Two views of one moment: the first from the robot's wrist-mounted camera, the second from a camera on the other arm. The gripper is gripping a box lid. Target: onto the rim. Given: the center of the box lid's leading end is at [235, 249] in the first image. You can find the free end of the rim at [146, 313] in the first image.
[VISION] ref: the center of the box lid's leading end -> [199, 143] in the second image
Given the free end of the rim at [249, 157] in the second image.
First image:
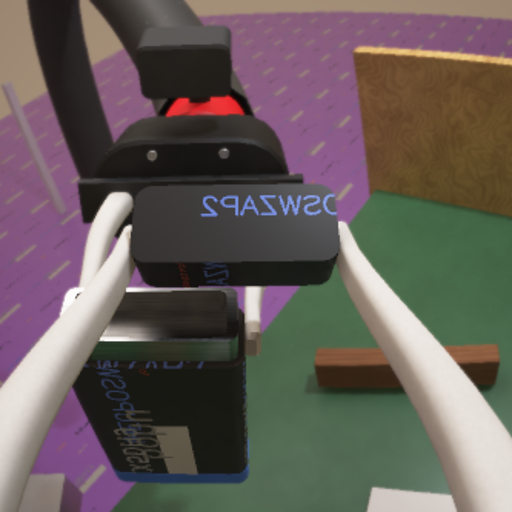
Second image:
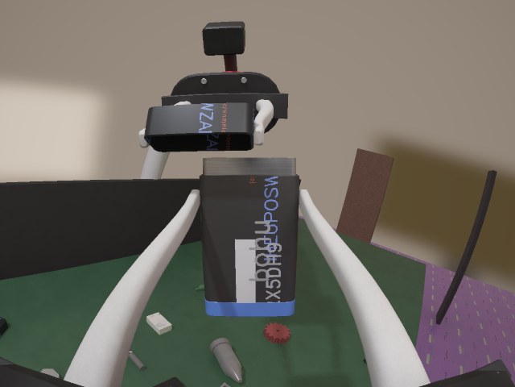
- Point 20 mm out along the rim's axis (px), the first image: [134, 256]
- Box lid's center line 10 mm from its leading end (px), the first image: [234, 231]
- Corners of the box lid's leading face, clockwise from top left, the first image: [145, 216], [326, 213], [333, 285], [139, 287]
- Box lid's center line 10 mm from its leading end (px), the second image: [200, 123]
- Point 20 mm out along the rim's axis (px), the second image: [249, 119]
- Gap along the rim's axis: 7.0 mm
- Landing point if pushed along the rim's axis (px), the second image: [199, 158]
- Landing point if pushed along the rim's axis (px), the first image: [236, 268]
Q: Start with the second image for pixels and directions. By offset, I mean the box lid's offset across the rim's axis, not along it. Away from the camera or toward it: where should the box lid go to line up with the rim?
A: Away from it
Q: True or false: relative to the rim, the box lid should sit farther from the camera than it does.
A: True
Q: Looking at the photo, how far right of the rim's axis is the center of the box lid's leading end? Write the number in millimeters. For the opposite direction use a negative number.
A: -24.6
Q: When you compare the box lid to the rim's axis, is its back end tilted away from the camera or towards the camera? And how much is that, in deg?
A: 20° away
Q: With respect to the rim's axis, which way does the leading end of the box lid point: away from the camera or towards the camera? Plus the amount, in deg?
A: 20° towards
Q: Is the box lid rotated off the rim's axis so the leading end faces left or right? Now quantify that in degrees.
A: 2° left
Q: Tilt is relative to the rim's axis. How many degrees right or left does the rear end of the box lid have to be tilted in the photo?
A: 2° left.
